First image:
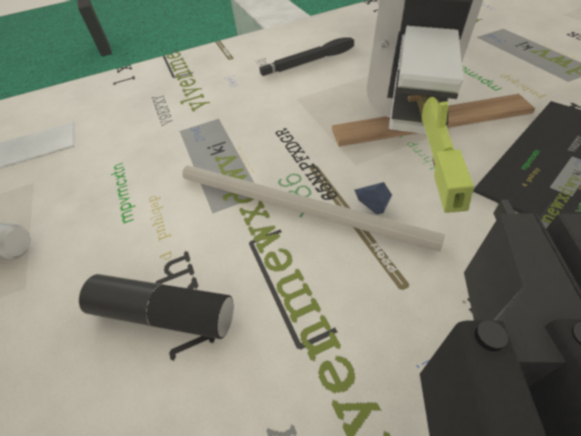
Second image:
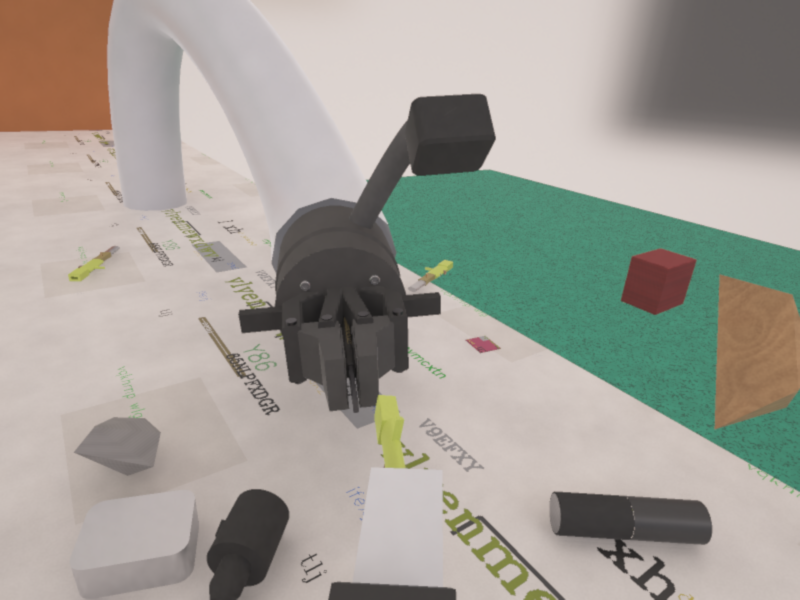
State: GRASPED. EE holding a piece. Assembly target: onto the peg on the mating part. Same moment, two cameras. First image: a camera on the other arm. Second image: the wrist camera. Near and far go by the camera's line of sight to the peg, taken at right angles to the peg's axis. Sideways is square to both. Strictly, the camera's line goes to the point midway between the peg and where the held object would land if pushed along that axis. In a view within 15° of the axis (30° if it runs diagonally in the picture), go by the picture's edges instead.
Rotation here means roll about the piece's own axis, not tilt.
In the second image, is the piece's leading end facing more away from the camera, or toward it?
Away

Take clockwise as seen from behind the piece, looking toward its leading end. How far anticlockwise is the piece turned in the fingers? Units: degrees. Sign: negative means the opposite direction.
-11

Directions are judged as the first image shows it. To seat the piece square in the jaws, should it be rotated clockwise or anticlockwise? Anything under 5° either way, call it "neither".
Clockwise

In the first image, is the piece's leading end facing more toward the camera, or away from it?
Toward
